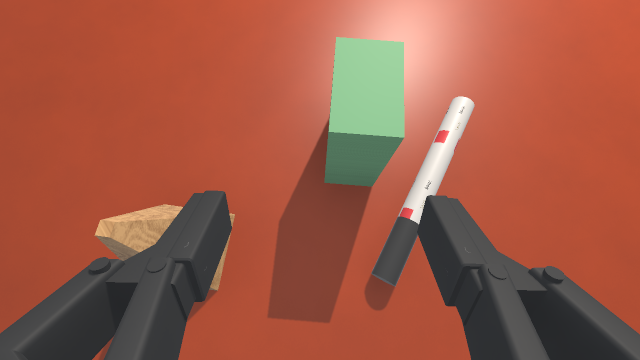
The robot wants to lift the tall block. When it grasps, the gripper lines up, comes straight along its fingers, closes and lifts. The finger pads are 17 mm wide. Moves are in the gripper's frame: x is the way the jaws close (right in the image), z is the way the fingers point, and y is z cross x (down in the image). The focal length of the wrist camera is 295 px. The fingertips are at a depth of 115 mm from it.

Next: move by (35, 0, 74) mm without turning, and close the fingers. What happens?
It's held firmly, and lifts cleanly.
